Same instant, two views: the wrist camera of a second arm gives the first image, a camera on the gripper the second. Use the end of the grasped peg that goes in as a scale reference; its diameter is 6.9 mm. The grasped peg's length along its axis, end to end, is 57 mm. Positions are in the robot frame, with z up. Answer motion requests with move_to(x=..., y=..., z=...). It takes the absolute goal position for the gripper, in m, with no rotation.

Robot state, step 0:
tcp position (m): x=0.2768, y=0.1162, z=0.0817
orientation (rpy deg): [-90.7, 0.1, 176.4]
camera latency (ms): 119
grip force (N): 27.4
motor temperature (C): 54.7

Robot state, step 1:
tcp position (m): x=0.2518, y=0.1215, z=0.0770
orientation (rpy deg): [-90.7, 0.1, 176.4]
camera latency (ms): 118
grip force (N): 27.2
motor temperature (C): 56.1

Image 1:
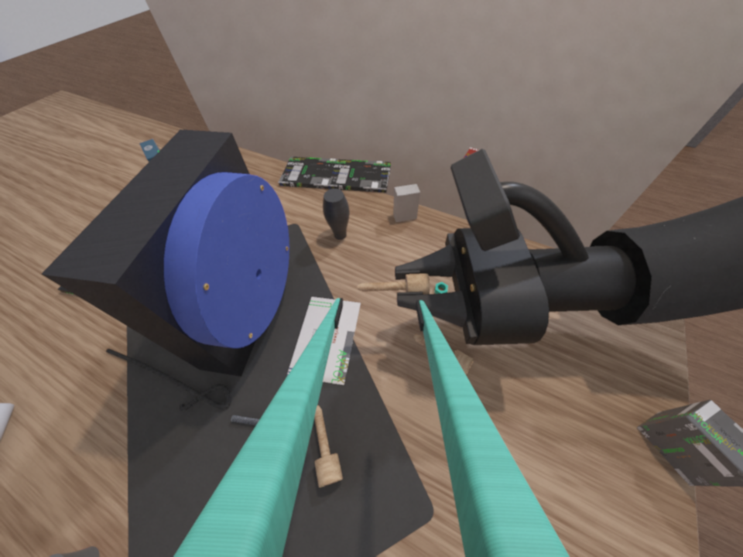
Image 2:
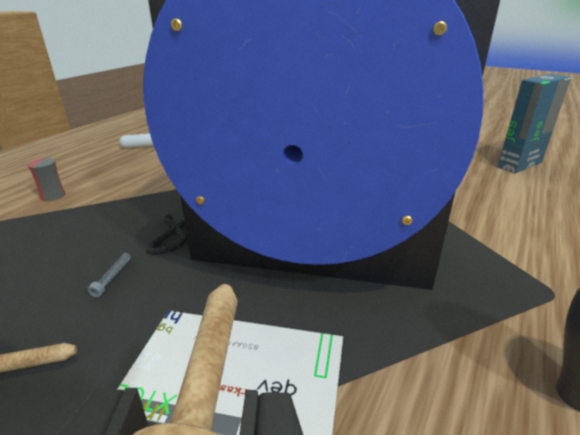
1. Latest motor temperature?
56.1 C
